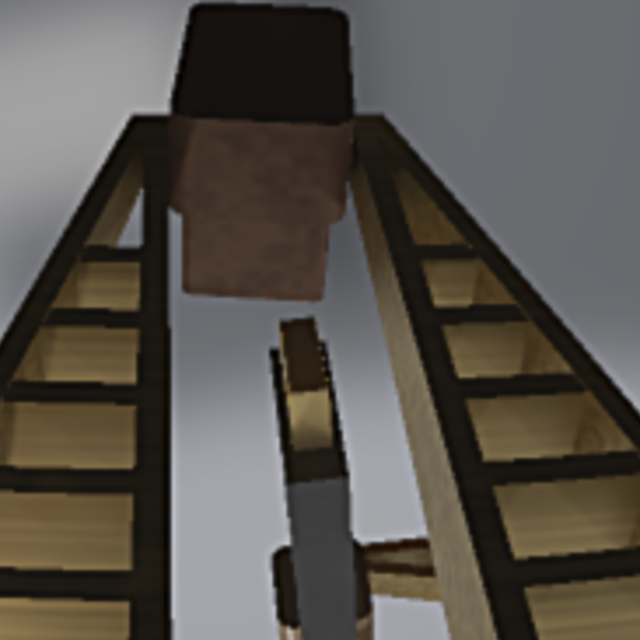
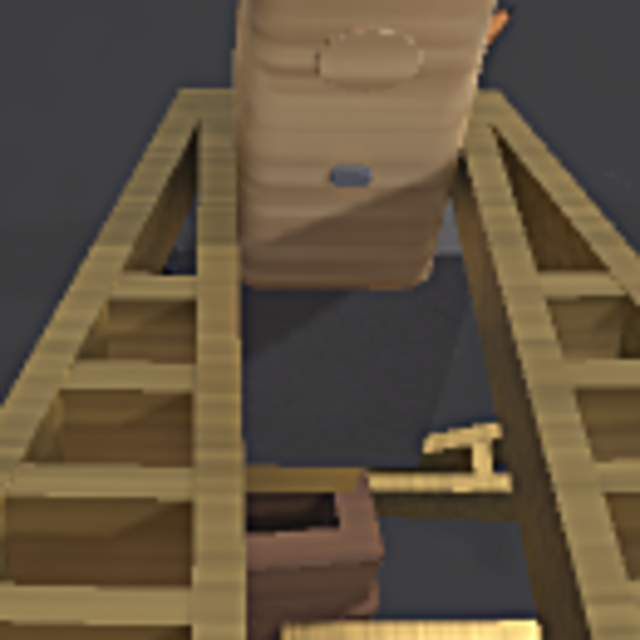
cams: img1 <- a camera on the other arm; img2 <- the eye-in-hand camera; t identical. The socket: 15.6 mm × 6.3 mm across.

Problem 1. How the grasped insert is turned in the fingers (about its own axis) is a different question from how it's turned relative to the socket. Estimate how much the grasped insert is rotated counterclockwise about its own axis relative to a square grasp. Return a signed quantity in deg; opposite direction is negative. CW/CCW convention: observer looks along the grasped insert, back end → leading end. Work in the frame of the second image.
-0.1
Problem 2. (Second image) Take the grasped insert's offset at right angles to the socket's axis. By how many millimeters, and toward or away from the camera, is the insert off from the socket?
7 mm toward the camera.
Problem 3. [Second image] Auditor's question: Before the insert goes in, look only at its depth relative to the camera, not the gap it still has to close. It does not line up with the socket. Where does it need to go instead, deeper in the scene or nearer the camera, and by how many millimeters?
Deeper in the scene, 7 mm
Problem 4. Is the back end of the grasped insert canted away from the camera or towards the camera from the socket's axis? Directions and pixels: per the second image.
towards
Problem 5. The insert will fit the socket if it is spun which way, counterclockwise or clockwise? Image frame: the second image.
counterclockwise
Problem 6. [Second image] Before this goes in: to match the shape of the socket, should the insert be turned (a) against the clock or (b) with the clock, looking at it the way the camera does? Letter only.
a
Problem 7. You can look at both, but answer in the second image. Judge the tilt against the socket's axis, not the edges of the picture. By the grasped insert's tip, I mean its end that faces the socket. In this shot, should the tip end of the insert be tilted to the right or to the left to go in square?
It should be tilted to the left.
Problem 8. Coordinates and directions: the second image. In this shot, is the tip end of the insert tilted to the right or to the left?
It's tilted to the right.
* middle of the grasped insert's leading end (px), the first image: (302, 354)
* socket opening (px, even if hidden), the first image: (256, 235)
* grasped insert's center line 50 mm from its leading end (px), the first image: (320, 569)
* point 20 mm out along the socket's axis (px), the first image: (249, 361)
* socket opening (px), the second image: (273, 510)
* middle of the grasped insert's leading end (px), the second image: (288, 473)
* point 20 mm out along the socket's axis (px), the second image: (294, 420)
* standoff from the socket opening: 20 mm
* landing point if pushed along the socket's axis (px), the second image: (267, 559)
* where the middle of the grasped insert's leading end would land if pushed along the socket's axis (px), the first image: (313, 230)
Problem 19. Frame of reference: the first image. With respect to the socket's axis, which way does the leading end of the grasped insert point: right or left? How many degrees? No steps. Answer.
left, 7.3°
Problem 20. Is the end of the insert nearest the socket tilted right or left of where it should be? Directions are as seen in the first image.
left
